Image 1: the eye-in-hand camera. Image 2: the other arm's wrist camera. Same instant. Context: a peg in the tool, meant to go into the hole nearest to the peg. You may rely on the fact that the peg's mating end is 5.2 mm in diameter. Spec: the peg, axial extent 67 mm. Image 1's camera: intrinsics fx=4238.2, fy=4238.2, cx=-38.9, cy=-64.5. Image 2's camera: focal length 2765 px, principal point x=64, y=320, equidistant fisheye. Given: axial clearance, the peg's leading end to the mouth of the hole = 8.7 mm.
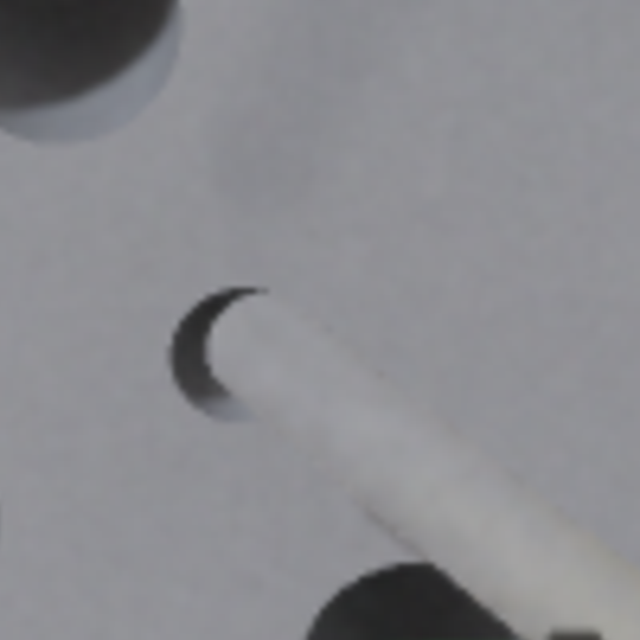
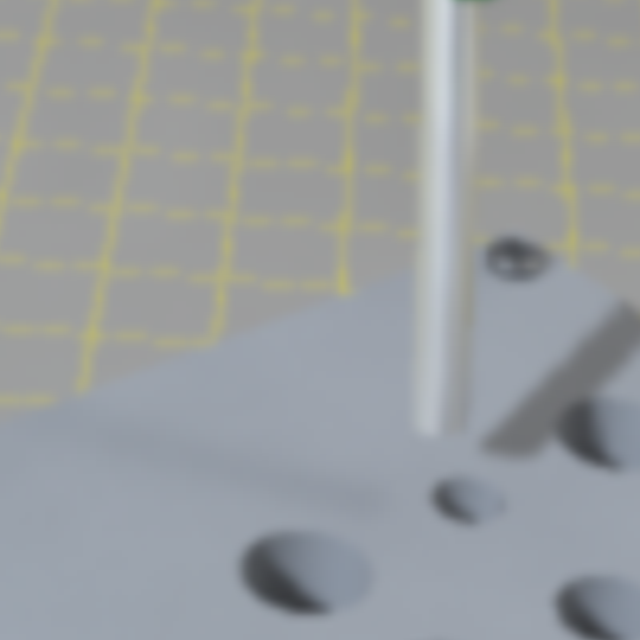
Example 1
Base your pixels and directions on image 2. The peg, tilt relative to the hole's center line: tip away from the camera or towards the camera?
Towards
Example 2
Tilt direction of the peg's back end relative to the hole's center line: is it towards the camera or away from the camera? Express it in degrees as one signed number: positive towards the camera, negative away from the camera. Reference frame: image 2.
-19
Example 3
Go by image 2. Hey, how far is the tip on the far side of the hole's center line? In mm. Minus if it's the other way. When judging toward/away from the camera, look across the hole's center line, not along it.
-0.9
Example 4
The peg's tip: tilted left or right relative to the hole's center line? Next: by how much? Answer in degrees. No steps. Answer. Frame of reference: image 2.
5° right
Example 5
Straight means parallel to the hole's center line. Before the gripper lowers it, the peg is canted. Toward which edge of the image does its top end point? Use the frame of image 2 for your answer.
Left
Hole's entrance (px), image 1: x=241, y=355
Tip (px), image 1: x=257, y=344
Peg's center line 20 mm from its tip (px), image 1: x=436, y=488
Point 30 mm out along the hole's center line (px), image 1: x=285, y=582
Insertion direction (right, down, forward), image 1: [0.00, -0.24, 0.97]
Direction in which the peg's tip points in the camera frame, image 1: [-0.33, -0.23, 0.91]
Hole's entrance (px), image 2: x=468, y=499
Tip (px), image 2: x=440, y=426
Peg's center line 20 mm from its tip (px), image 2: x=447, y=216
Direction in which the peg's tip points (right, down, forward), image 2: [0.00, 0.97, 0.25]
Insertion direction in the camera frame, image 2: [-0.03, 0.83, 0.55]
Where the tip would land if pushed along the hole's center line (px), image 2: x=430, y=501
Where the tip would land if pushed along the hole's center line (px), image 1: x=245, y=287
